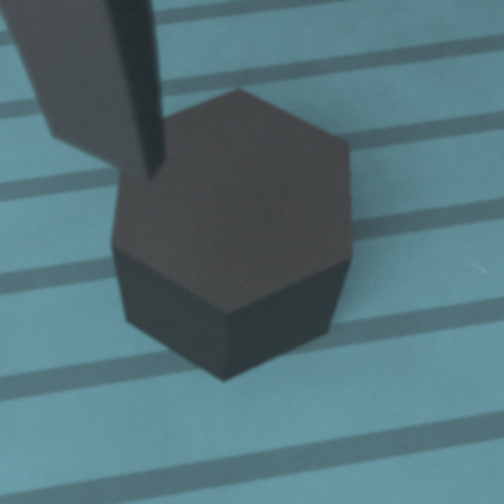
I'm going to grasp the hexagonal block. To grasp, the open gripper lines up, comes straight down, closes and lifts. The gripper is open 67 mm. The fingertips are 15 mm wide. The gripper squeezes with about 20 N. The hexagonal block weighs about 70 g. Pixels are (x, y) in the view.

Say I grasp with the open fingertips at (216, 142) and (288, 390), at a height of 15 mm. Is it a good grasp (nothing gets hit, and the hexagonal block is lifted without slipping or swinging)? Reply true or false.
true
